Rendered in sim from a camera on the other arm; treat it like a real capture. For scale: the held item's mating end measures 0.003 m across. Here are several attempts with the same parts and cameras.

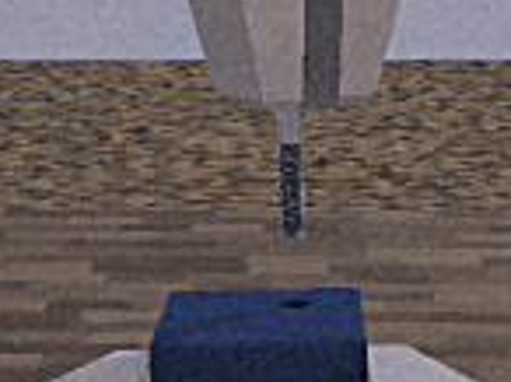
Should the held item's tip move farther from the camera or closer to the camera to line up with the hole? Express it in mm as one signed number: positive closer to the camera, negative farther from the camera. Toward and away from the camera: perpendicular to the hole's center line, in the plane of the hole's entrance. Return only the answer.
0
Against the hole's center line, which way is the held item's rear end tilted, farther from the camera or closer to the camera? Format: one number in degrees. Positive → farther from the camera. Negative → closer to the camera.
0
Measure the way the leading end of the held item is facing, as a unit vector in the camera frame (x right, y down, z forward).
[0.02, 0.97, 0.25]
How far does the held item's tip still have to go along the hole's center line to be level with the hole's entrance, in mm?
9 mm

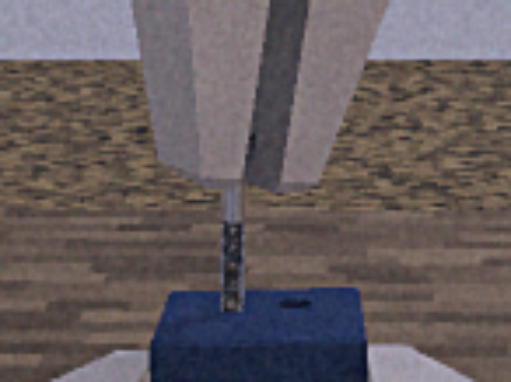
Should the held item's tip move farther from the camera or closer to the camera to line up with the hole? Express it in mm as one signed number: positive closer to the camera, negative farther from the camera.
-2
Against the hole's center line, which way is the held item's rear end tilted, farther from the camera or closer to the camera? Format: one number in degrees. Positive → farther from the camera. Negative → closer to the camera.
-2
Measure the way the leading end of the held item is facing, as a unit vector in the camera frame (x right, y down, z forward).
[-0.03, 0.96, 0.28]
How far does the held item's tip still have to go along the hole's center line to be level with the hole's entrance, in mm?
0 mm

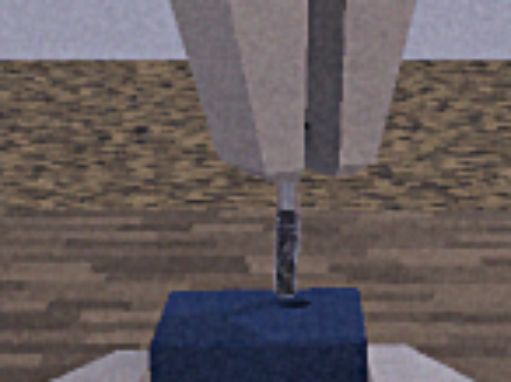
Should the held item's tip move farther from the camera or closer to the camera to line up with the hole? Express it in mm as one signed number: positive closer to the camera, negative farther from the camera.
+2
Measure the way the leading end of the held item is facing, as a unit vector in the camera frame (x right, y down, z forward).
[-0.04, 0.95, 0.30]
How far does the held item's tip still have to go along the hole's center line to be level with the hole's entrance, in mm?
1 mm
